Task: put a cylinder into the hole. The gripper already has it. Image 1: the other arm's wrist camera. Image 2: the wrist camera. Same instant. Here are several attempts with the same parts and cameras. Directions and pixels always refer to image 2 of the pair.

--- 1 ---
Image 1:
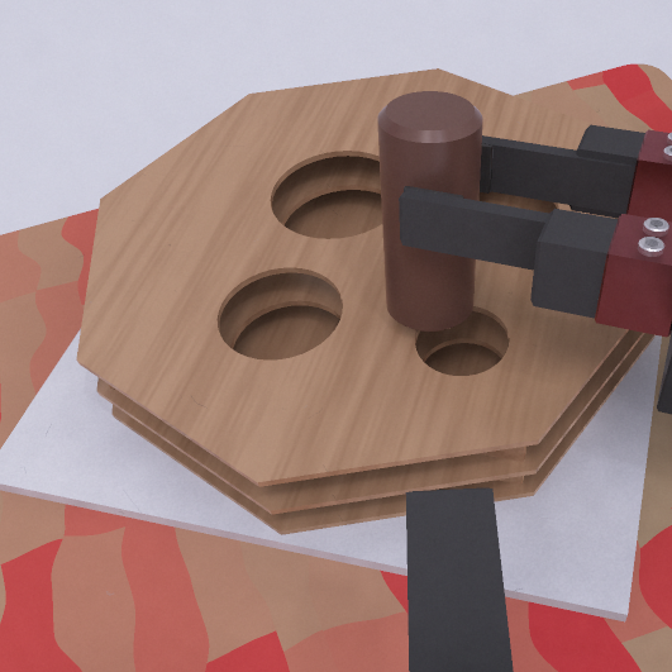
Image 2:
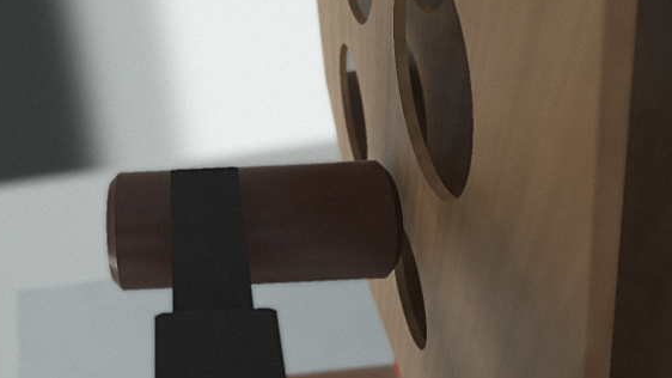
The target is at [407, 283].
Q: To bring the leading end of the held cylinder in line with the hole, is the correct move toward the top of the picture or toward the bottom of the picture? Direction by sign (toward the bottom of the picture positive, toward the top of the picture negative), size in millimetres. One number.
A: 14
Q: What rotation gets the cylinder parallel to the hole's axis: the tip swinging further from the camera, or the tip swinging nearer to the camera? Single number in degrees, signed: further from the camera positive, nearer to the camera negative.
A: -8
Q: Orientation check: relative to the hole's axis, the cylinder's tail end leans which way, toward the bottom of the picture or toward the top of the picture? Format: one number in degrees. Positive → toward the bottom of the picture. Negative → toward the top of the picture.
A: -4
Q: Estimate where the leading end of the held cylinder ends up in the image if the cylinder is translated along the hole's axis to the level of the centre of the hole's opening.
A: [394, 216]
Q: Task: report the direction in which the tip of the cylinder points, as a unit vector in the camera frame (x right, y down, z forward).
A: [1.00, -0.05, 0.01]
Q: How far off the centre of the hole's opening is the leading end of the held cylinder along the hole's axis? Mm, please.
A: 2 mm

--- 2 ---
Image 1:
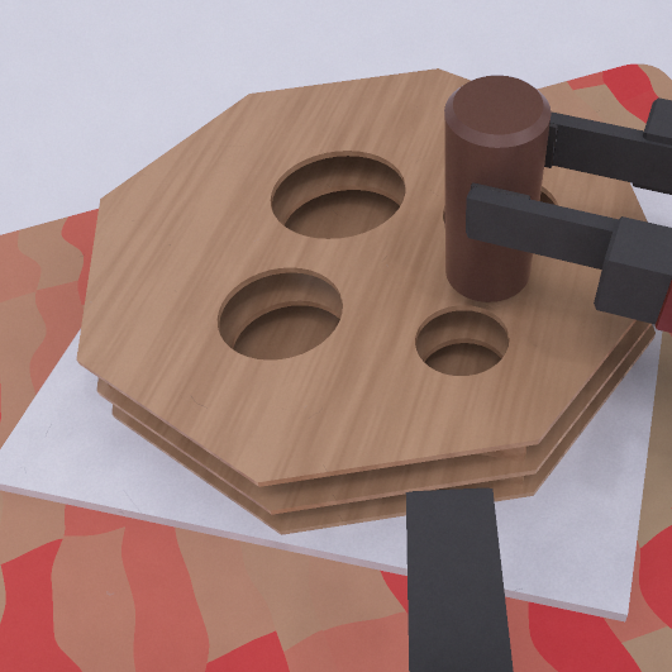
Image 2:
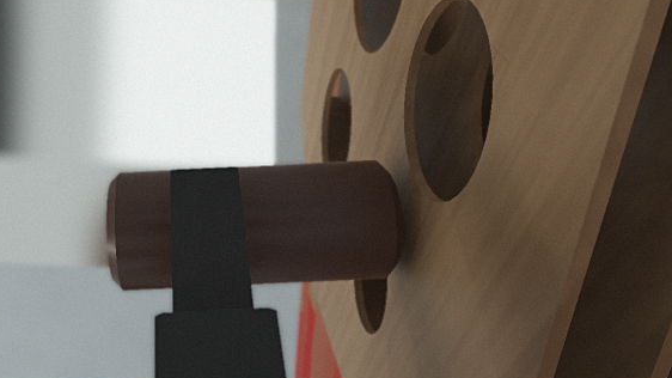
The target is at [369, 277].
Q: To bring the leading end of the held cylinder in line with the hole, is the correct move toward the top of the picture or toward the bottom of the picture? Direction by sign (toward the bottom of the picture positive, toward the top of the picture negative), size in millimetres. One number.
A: 14
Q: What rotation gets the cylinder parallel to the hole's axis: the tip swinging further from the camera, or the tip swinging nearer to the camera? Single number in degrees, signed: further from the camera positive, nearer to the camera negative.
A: 1
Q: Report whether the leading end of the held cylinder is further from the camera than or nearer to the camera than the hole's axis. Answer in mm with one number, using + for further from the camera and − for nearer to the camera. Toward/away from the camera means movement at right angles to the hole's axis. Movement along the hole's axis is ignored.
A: -21
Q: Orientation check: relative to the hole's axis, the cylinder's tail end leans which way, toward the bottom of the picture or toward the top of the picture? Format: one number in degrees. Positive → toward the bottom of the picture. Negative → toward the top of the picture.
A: 5
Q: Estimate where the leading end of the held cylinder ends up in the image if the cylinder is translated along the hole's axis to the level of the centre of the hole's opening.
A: [398, 218]
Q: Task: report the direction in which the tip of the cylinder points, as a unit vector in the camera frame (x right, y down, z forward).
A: [1.00, -0.05, 0.01]
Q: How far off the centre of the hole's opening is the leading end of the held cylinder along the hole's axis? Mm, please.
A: 3 mm

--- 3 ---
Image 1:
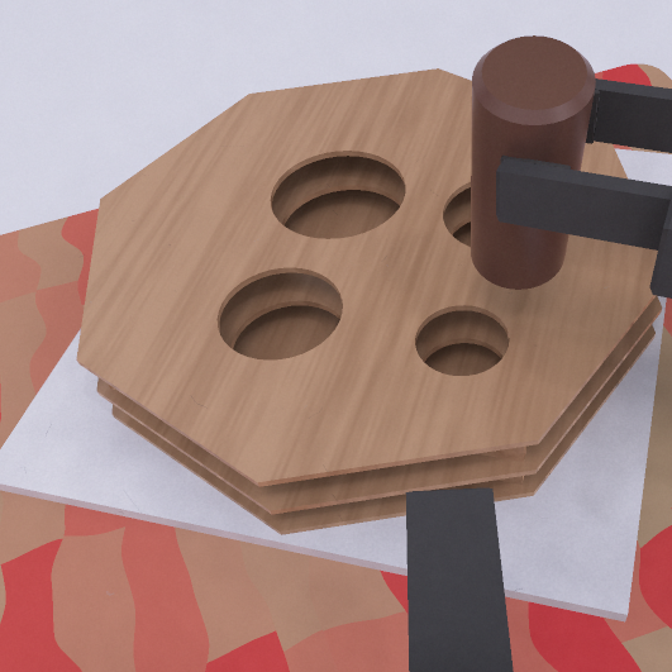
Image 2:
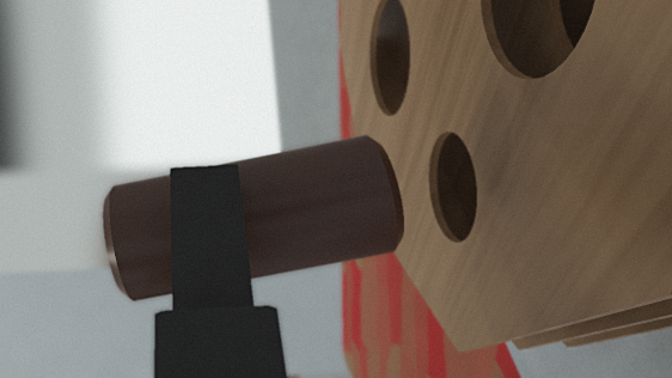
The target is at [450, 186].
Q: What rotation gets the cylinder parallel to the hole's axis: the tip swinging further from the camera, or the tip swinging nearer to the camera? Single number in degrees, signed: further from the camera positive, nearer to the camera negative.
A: 4
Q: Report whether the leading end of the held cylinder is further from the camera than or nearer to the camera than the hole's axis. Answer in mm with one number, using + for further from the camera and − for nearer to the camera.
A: -19
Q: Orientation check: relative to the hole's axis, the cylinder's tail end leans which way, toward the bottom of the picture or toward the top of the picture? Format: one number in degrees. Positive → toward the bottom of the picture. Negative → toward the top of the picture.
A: 8
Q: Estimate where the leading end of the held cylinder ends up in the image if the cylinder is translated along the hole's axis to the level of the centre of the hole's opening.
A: [488, 186]
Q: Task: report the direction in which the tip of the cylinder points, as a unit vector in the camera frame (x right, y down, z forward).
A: [0.98, -0.20, -0.05]
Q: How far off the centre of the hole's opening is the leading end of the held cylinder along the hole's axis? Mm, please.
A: 22 mm

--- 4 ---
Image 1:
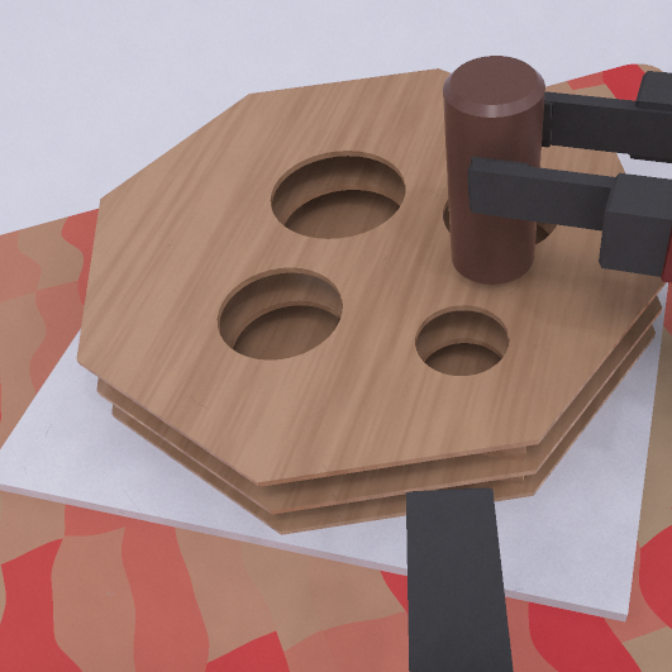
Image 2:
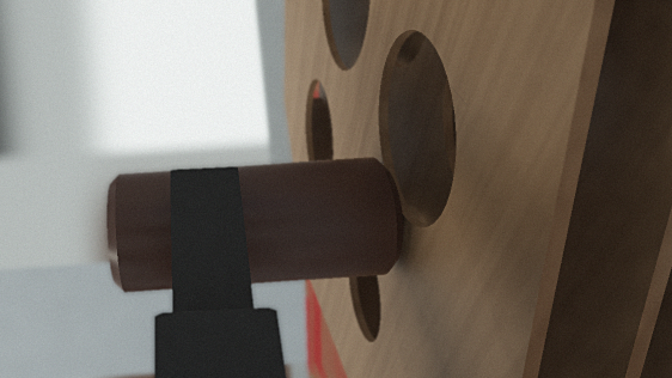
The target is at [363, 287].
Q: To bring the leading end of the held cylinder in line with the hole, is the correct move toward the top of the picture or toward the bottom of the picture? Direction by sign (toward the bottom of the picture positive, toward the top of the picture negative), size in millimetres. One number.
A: 16
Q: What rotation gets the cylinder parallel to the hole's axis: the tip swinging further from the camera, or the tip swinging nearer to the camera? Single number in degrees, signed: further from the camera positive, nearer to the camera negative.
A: 0
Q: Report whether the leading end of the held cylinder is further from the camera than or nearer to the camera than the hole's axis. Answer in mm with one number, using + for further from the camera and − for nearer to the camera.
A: -28
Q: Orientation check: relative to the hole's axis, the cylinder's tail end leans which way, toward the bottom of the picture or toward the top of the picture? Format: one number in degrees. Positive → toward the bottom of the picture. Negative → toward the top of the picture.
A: 0
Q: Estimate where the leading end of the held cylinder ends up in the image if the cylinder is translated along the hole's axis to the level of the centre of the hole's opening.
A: [390, 214]
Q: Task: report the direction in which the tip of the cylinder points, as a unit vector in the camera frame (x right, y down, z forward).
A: [1.00, -0.06, 0.02]
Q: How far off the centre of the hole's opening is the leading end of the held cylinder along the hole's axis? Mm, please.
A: 1 mm

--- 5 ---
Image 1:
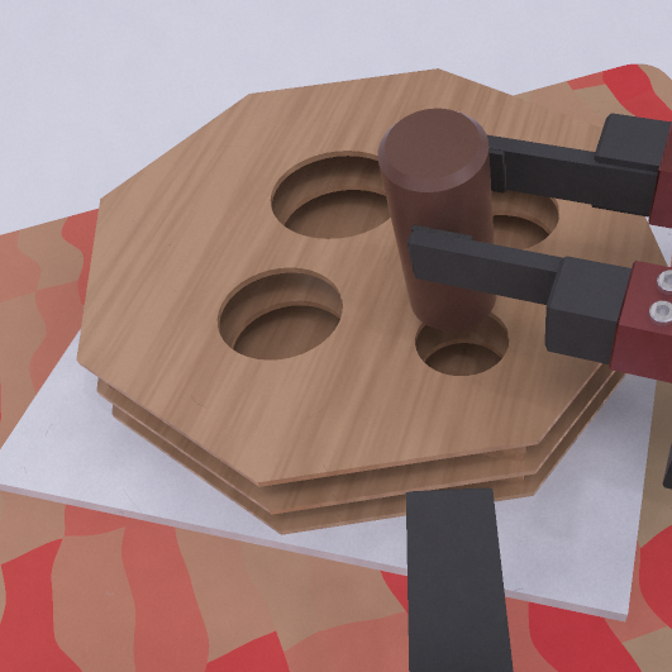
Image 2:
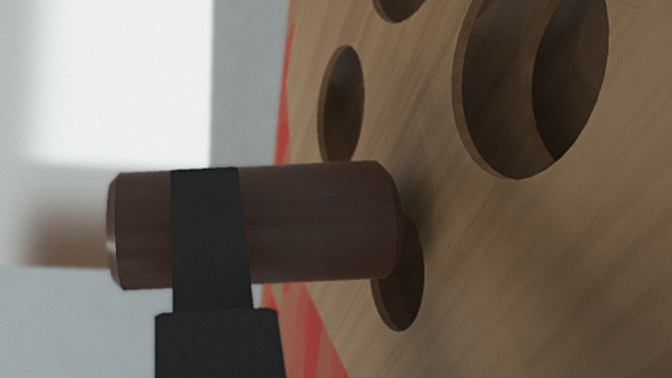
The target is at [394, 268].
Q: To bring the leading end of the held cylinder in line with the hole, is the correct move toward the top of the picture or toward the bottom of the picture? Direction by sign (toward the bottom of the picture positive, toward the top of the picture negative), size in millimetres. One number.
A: 11
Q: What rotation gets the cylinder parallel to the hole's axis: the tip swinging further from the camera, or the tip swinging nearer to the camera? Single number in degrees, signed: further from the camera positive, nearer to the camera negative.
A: 8
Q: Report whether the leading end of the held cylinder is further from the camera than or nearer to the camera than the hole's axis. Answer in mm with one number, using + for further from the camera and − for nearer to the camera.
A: -6
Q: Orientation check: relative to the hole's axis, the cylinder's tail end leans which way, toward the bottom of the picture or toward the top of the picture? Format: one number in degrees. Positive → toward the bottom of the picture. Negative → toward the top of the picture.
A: 5
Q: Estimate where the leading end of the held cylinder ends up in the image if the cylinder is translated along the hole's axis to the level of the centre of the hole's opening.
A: [405, 219]
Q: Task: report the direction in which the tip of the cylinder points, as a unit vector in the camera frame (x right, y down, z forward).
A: [1.00, -0.05, 0.01]
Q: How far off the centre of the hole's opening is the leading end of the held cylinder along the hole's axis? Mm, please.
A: 4 mm
